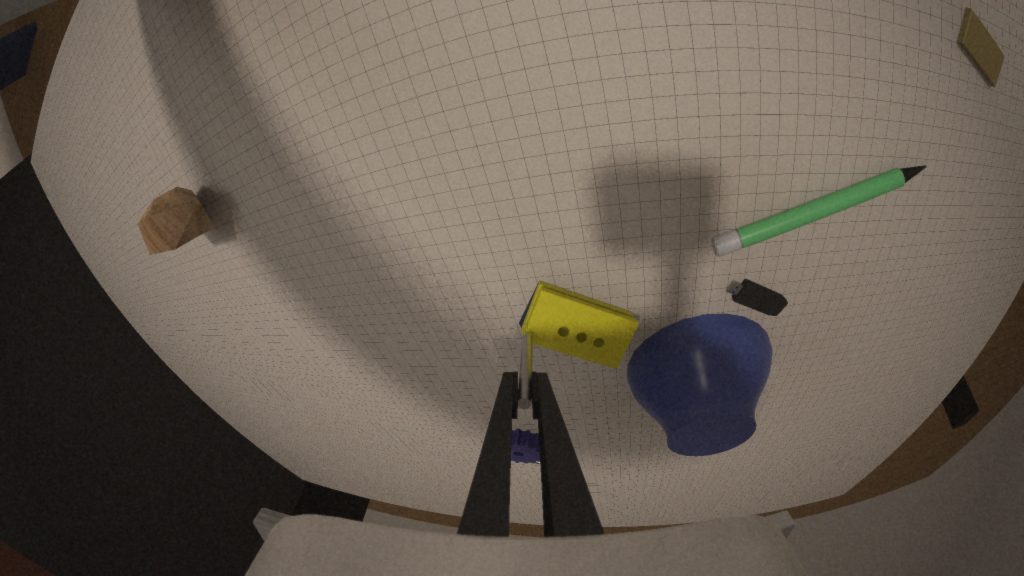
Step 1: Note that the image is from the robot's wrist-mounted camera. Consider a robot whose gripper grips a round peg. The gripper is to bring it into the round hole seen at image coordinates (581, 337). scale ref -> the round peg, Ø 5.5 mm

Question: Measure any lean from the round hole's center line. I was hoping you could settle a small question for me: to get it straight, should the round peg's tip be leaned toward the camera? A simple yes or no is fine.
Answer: No

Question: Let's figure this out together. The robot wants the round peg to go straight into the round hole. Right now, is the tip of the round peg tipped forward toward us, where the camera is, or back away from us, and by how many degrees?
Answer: Forward toward us, 2.6 degrees.

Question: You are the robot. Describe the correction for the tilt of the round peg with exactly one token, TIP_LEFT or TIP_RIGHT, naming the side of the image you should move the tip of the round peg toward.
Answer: TIP_LEFT

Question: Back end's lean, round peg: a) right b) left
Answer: b

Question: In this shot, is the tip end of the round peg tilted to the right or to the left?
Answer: It's tilted to the right.

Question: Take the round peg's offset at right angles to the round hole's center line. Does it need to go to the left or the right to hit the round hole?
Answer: right

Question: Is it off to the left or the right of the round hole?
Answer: left

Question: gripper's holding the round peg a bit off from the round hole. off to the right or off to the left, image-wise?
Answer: to the left

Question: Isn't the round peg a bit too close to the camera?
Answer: Yes

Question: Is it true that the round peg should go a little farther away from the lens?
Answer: Yes

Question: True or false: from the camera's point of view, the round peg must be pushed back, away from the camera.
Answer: True
